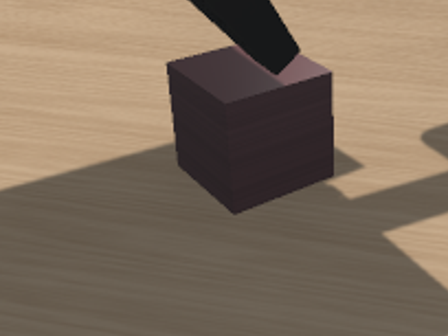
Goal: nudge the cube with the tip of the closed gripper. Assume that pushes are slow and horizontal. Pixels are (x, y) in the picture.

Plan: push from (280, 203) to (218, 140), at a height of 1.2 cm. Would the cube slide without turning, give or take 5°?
No.
